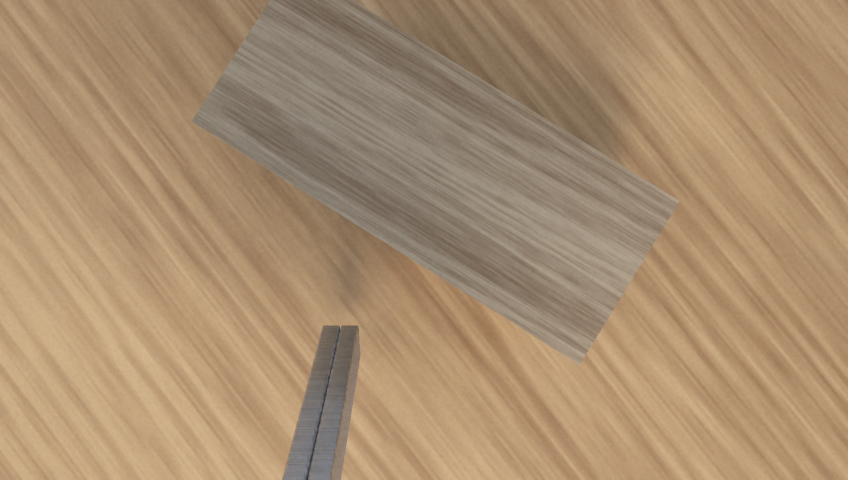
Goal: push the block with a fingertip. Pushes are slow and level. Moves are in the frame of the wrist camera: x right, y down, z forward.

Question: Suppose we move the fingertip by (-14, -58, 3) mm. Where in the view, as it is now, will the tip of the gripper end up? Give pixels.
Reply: (294, 132)

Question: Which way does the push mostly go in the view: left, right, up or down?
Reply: up

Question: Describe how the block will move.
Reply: It slides, and turns clockwise by about 15° (seen from above).

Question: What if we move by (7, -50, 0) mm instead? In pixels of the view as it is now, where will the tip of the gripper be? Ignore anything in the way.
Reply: (367, 158)

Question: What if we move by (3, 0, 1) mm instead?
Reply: (353, 338)

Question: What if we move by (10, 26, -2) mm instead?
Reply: (377, 434)

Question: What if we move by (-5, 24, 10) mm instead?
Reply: (329, 413)

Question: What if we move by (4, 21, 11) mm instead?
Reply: (359, 402)
